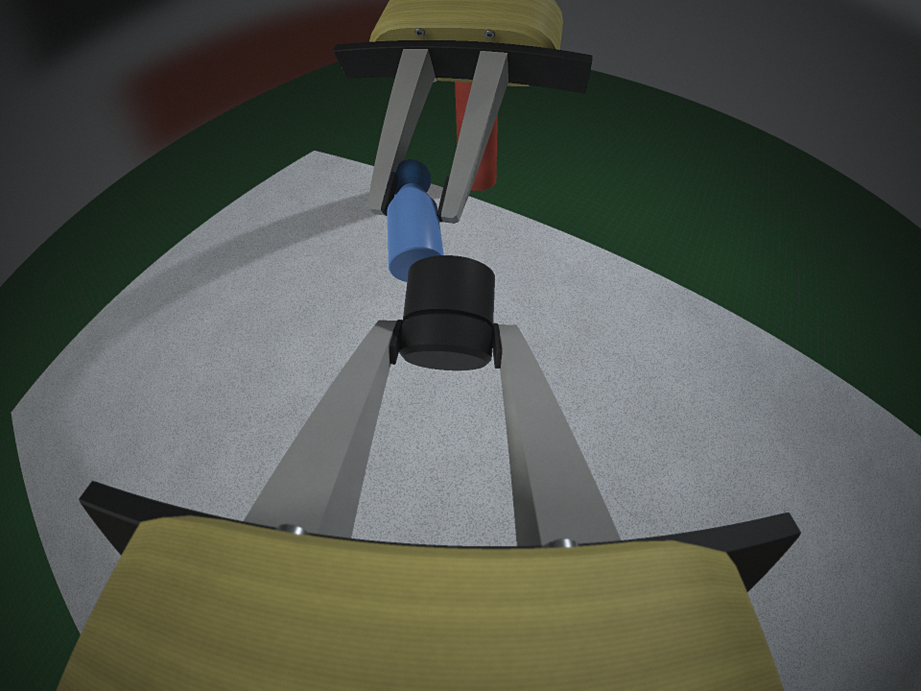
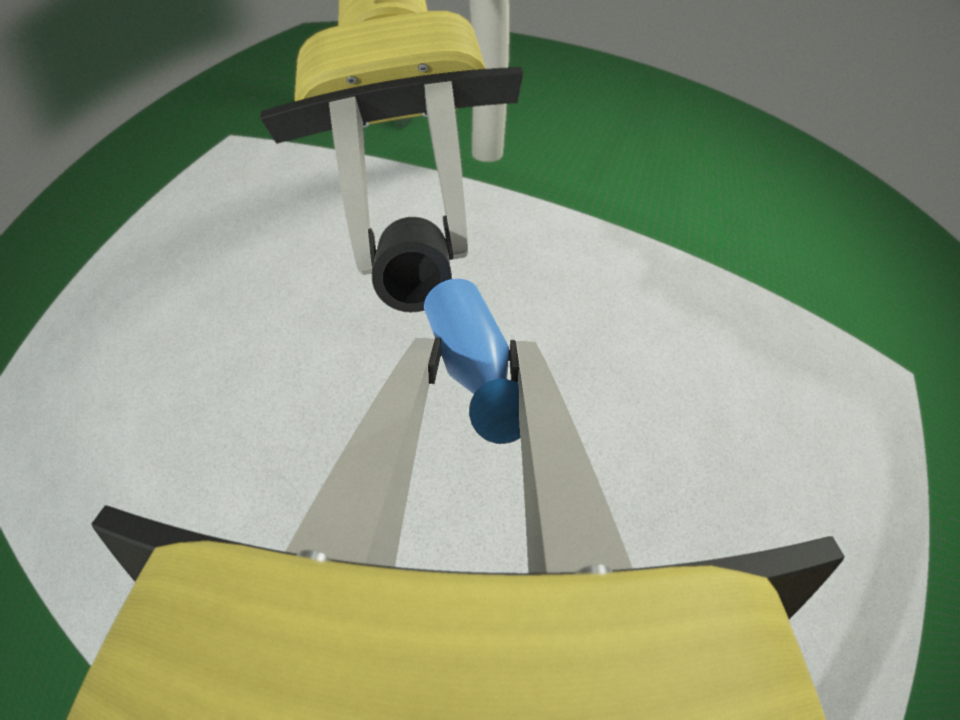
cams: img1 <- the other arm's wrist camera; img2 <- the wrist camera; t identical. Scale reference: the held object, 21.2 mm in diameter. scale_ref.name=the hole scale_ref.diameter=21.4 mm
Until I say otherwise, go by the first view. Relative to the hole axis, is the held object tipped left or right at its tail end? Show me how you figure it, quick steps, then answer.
Leading end at (416, 266)
50 mm back along its center line: (410, 181)
If it were straight, that would be at (429, 164)
The difference has a component of 18.6 px left
At about 2.28 px/mm, that's 18.6 / 2.28 = 8.2 mm
Its tail end leans asin(8.2 / 50) = 9° that way, so its leading end points right
Answer: Left
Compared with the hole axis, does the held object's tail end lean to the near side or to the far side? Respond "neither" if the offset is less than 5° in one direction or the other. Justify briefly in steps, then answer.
Leading end at (416, 266)
50 mm back along its center line: (410, 181)
If it were straight, that would be at (429, 164)
The difference has a component of 15.3 px to the far side
At about 1.4 px/mm, that's 15.3 / 1.4 = 10.9 mm
Its tail end leans asin(10.9 / 50) = 13° that way, so its leading end points to the near side
Answer: Far side
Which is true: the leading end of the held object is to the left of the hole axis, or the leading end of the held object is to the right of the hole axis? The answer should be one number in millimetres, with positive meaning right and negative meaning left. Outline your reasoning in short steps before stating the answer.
Leading end at (416, 266), hole at (451, 275)
Gap along the axis ≈ 6.6 mm
Pushed straight in, it lands at (414, 282)
Its miss has a component of 35.9 px left
Scale that way ≈ 2.81 px/mm
Offset = 35.9 / 2.81 = 12.8 mm
Answer: -12.8
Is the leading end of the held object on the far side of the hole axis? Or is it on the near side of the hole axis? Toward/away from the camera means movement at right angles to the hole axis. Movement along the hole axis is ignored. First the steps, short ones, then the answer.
The first view: leading end at (416, 266), hole at (451, 275)
The second view: leading end at (451, 301), hole at (411, 278)
Let g be the gap along the axis, d the offset away from the first view's camera, and s the offset to the right in the first view
s ≈ -12.8 mm
In the first view it looks 2.1 mm out along the axis: 0.91 g - 0.42 d - 0.02 s = 2.1
In the second view it looks 8.2 mm out along the axis: 0.43 g + 0.87 d + 0.24 s = 8.2
Solving: g = 6.5 mm, d = 9.7 mm
Answer: Far side
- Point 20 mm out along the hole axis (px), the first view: (455, 226)
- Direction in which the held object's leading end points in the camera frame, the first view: [0.12, 0.88, -0.45]
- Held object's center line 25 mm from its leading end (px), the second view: (473, 348)
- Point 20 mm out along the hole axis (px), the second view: (411, 304)
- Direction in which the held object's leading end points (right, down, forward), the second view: [-0.32, -0.71, 0.63]
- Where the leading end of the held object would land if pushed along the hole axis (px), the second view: (450, 293)
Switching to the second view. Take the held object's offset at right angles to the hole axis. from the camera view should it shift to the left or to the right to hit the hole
to the left
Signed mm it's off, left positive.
-14.2 mm
